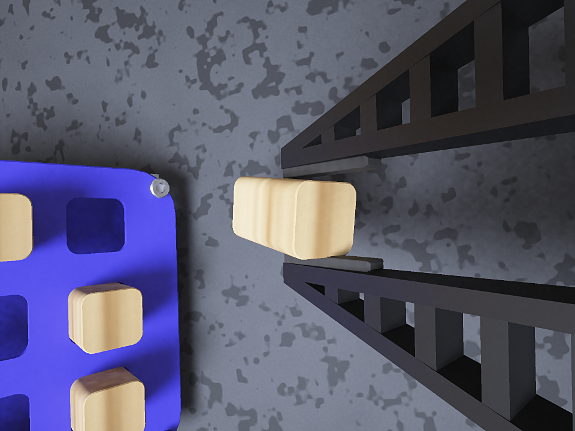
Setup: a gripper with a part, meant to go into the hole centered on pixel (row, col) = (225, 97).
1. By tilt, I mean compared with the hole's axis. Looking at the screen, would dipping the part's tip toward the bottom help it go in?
Yes

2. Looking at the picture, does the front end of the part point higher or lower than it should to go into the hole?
higher

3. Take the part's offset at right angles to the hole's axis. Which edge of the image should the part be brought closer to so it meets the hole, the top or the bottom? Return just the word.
bottom

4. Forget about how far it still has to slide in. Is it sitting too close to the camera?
No

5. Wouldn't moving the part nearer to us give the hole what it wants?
Yes

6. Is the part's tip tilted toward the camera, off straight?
No.
